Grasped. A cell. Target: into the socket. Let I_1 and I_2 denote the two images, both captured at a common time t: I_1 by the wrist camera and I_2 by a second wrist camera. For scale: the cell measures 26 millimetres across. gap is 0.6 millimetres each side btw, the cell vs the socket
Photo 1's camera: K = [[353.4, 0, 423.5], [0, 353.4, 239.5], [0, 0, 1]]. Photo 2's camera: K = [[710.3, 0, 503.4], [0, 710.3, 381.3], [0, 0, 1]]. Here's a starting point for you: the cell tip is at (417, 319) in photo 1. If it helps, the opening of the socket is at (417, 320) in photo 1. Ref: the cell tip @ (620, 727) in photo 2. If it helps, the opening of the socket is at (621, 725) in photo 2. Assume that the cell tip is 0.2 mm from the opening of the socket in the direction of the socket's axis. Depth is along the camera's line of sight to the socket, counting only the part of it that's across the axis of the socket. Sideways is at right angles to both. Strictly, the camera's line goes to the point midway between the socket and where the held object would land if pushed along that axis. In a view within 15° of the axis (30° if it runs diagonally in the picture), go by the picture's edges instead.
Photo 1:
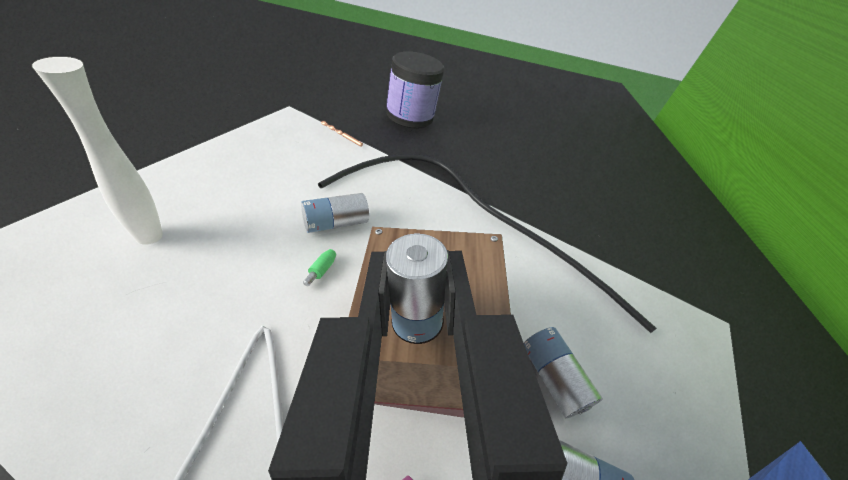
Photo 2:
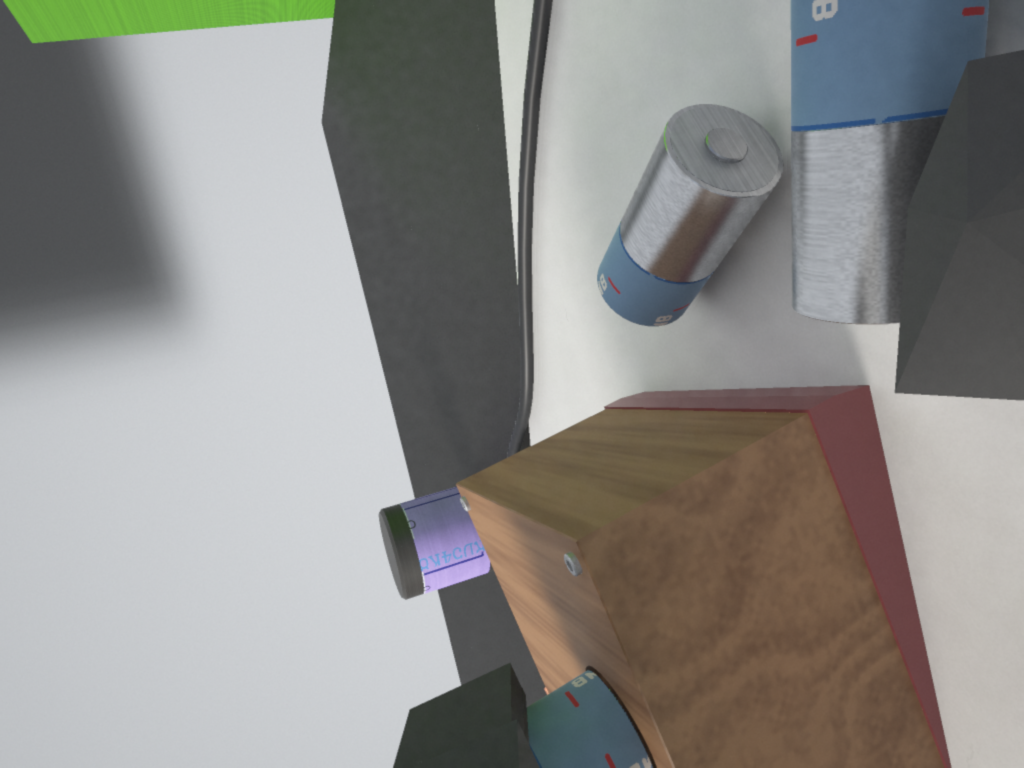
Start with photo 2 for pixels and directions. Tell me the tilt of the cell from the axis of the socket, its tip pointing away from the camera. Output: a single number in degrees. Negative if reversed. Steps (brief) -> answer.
Tip at (620, 727)
10 mm back along its center line: (580, 753)
If it were straight, that would be at (581, 753)
The difference has a component of 0.0 px away from the camera
At about 0.71 px/mm, that's 0.0 / 0.71 = 0.0 mm
Its rear end leans asin(0.0 / 10) = 0° that way
Answer: 0
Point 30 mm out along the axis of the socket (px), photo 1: (417, 284)
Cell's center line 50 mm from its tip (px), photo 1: (416, 254)
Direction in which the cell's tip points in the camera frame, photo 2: [0.87, -0.40, 0.27]
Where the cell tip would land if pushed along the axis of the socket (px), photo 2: (621, 727)
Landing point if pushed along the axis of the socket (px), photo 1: (417, 320)
